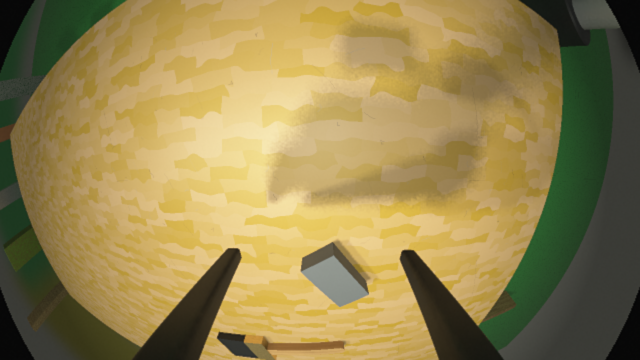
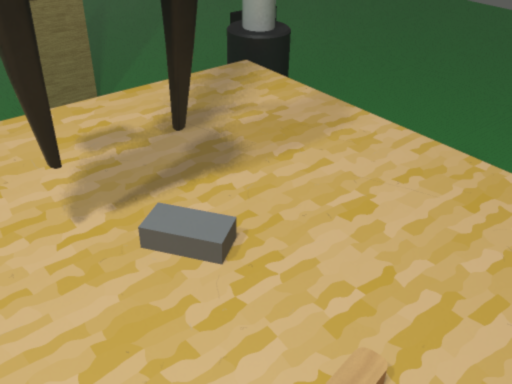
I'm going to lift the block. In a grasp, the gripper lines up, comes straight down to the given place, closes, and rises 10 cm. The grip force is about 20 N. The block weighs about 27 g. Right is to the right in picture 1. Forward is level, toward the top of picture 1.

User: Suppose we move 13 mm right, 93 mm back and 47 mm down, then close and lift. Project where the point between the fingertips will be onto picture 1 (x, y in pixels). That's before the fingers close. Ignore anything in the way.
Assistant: (334, 298)

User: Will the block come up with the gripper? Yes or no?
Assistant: No

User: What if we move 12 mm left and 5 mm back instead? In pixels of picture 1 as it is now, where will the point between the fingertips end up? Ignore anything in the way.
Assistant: (297, 264)
